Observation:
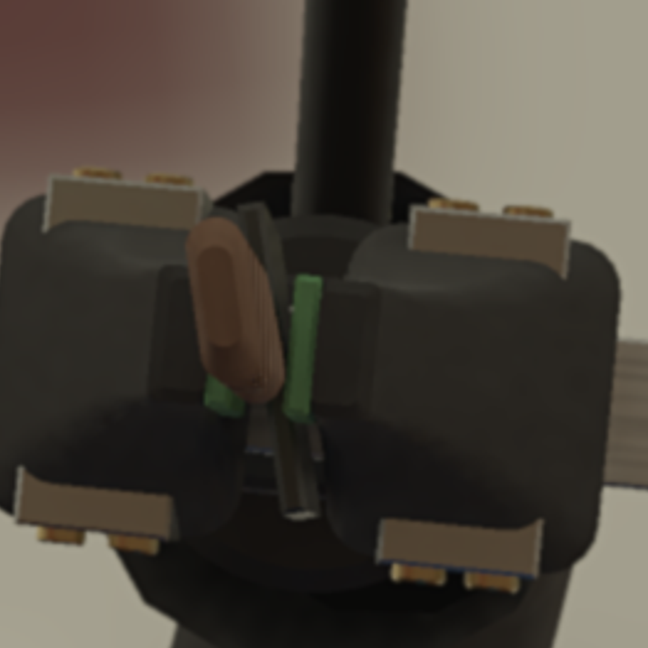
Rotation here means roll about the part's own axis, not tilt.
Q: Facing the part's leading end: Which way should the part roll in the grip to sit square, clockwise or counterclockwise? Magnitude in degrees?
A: Clockwise, 14°
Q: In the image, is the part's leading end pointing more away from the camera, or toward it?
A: Toward
